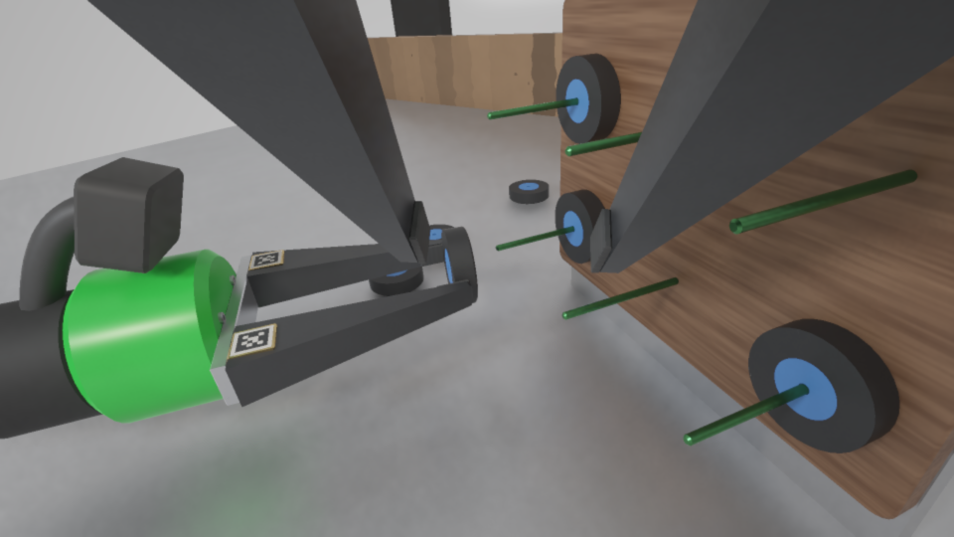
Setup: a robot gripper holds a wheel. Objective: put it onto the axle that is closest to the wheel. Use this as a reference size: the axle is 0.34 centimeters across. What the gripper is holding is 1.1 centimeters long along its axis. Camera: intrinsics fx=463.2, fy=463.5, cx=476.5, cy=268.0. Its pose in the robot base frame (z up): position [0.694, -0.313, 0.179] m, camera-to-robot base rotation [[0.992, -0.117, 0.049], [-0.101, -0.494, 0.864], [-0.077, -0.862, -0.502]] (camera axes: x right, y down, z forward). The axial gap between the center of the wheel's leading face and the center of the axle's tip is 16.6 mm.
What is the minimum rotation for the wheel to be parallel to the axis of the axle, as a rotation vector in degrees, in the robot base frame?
[0, 0, 9]
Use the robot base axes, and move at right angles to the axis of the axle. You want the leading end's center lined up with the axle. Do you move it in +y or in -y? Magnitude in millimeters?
2 mm +y
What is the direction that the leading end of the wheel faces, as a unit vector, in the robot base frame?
[0.99, 0.12, -0.01]
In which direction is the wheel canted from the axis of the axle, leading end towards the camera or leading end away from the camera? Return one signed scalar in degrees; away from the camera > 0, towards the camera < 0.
-7.7
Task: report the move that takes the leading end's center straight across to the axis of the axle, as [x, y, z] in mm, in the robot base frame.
[-0.6, 2.2, 4.0]
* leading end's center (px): [469, 264]
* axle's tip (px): [496, 248]
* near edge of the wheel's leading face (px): [475, 262]
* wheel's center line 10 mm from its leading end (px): [450, 267]
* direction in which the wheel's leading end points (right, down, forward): [0.97, -0.17, 0.15]
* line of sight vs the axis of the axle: 70.6°
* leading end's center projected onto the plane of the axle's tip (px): [498, 256]
